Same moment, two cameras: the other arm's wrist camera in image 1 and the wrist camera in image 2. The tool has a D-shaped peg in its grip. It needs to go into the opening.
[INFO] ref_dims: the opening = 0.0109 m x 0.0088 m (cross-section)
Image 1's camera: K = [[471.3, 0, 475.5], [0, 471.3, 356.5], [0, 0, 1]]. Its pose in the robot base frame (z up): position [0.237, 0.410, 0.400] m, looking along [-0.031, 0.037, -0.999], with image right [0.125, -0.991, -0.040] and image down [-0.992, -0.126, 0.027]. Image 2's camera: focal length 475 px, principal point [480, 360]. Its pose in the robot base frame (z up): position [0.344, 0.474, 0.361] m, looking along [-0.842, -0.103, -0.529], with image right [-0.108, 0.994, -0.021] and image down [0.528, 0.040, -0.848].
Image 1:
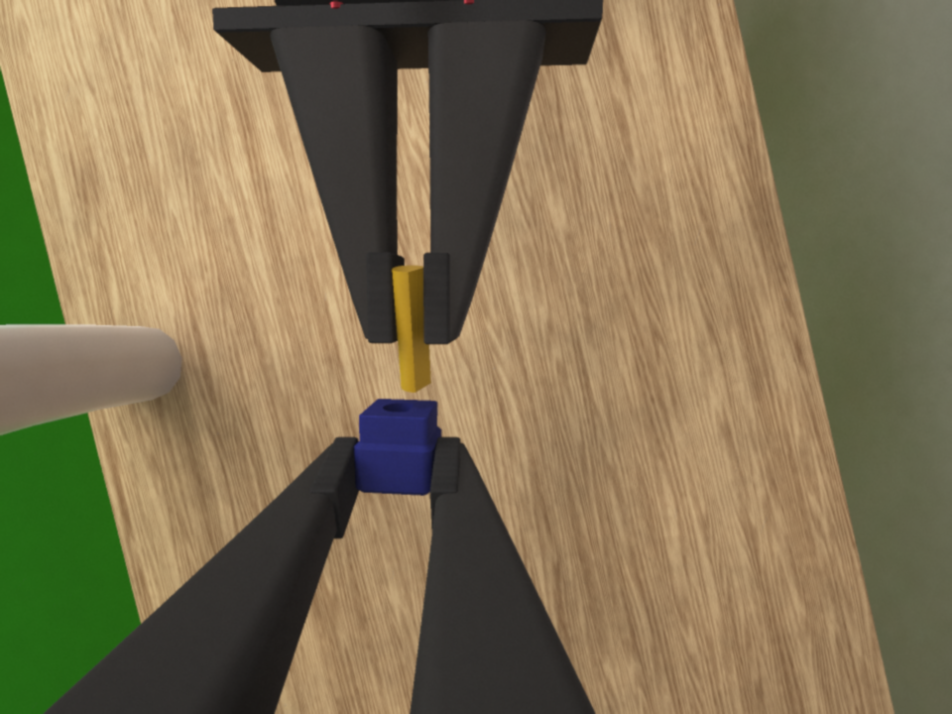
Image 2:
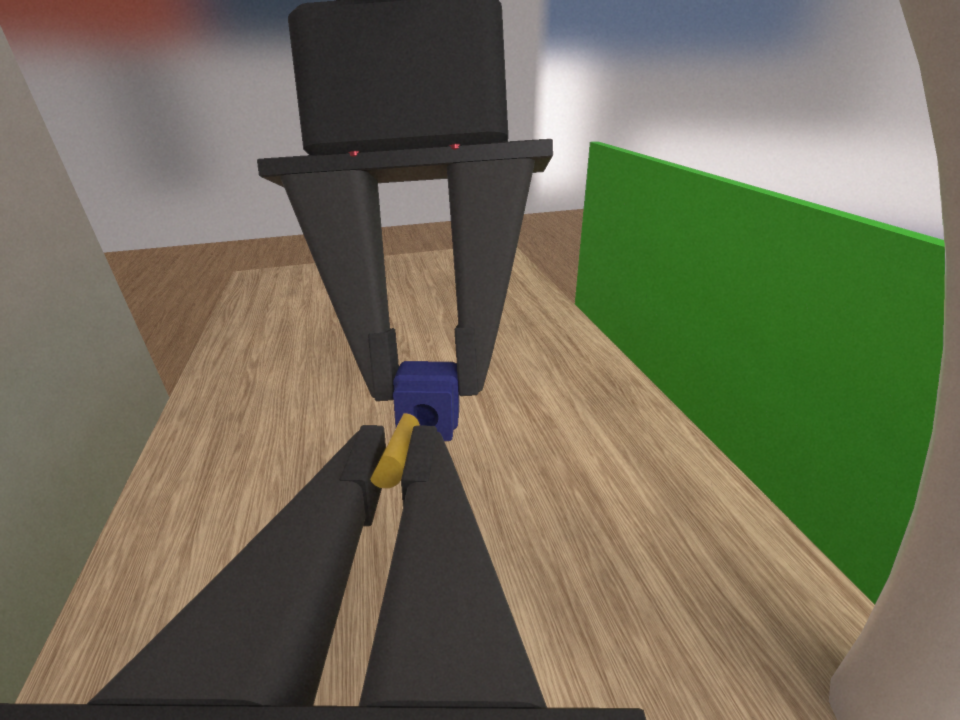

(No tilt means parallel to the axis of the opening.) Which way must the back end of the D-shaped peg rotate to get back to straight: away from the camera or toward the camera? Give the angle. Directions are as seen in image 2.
Away from the camera, 13°
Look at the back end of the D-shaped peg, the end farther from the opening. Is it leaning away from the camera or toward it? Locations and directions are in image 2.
Toward it
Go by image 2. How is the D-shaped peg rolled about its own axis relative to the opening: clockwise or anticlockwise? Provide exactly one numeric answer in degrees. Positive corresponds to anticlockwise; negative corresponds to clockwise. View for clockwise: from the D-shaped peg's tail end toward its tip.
-28
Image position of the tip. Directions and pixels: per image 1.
[416, 385]
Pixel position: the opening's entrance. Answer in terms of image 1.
[400, 407]
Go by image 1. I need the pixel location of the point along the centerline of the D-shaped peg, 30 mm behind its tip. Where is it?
[410, 290]
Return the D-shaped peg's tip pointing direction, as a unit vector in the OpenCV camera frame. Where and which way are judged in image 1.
[0.01, 0.93, 0.37]
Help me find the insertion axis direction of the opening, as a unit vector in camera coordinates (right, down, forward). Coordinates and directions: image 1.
[-0.02, 0.99, 0.16]
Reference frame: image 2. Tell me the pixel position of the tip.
[405, 426]
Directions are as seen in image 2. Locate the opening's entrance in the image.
[423, 417]
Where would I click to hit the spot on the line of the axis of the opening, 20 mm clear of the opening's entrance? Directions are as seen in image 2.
[415, 449]
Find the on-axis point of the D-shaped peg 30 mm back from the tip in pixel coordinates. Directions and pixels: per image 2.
[389, 462]
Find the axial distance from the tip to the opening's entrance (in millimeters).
7 mm
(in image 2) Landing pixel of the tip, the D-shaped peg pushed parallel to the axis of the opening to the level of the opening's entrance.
[408, 415]
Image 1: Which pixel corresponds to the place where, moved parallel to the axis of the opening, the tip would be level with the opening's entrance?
[416, 408]
